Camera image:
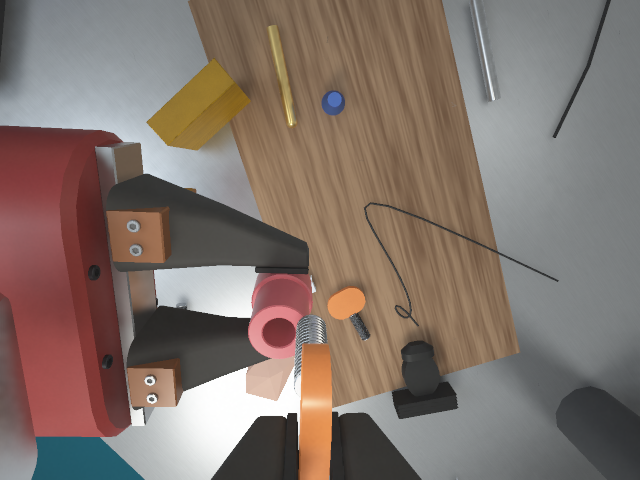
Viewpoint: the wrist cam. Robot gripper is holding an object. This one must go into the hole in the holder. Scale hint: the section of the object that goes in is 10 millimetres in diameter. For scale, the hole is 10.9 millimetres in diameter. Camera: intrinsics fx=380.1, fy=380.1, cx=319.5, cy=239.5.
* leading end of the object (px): (311, 327)
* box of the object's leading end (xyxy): [296, 314, 325, 339]
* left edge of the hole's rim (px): (262, 333)
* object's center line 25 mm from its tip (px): (312, 377)
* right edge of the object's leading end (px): (325, 327)
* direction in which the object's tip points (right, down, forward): [-0.03, -0.32, 0.95]

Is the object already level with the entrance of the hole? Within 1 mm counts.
yes
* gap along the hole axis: 0 mm
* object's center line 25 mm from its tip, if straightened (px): (313, 376)
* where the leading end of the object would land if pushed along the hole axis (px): (311, 326)

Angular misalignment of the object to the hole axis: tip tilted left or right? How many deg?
1° right

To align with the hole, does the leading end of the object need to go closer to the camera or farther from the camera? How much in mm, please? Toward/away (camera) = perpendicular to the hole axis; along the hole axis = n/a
3 mm farther

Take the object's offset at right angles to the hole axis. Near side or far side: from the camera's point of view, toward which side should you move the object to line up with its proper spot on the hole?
Far side

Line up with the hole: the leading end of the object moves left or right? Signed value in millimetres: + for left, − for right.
10

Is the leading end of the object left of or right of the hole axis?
right
